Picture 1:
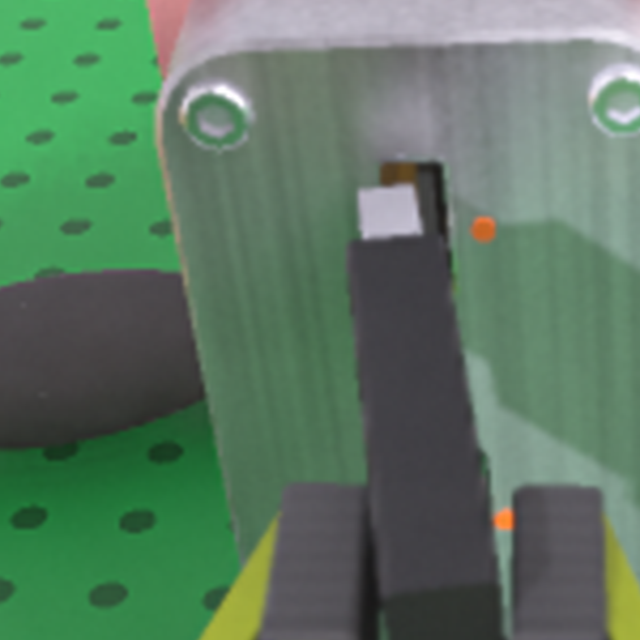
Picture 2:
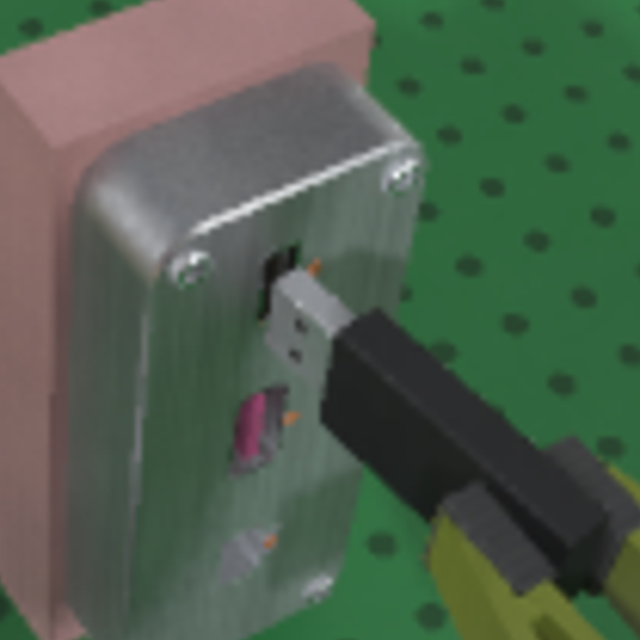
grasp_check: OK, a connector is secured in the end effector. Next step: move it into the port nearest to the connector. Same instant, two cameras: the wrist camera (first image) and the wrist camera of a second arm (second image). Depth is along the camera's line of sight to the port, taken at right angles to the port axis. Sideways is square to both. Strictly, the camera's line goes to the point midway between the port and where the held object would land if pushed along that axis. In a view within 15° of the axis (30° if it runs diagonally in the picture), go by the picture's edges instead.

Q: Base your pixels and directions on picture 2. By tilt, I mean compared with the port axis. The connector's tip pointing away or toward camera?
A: toward

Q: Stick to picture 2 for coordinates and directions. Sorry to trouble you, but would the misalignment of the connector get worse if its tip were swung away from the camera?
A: No

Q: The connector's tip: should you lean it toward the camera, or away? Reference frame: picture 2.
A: away

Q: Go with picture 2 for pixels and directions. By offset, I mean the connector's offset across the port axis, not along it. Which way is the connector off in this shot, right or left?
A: It's off to the left.

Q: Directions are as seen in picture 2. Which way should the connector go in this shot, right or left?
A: It should go right.

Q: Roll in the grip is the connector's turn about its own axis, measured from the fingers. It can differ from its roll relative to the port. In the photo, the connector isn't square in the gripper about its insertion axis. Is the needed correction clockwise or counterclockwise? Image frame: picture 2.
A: Clockwise

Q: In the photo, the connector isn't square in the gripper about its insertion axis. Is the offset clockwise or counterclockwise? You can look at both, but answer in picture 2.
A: Counterclockwise

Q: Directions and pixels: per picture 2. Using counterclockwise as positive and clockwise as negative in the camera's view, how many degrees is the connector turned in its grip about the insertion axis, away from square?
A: +3°

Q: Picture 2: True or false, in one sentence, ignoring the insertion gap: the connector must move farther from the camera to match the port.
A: True, it must move farther from the camera.

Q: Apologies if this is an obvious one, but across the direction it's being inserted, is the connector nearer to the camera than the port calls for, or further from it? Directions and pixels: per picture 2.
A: nearer

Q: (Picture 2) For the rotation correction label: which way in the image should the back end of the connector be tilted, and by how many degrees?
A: Left, 6°
